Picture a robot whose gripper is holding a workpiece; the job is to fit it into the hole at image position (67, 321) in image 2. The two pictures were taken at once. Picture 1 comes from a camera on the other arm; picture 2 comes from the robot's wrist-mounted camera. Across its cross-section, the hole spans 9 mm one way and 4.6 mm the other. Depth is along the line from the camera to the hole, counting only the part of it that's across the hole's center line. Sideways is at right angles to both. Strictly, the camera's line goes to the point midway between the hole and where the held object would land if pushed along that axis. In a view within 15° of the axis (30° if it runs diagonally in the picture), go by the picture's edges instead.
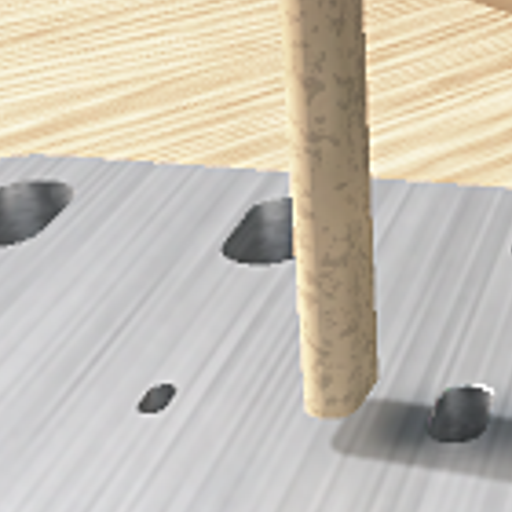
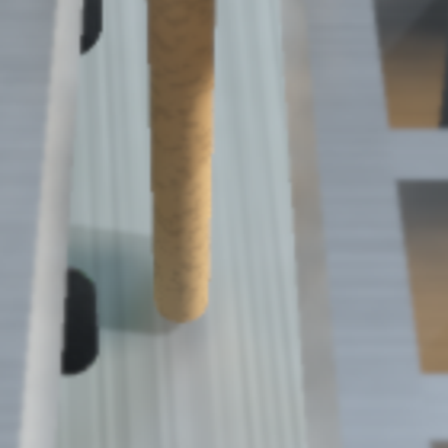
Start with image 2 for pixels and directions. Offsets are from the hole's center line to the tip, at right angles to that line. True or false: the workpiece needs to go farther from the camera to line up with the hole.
False
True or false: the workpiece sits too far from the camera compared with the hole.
True
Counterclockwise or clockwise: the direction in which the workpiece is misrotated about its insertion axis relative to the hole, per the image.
clockwise
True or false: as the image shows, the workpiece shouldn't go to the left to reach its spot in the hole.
False
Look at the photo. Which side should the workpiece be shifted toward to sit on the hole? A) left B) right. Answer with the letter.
A
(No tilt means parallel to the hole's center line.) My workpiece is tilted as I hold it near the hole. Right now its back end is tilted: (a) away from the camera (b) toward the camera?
b
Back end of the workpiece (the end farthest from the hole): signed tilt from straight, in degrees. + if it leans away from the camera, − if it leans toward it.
-2.2°
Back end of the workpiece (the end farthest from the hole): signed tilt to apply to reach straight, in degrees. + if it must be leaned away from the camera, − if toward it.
2.2°
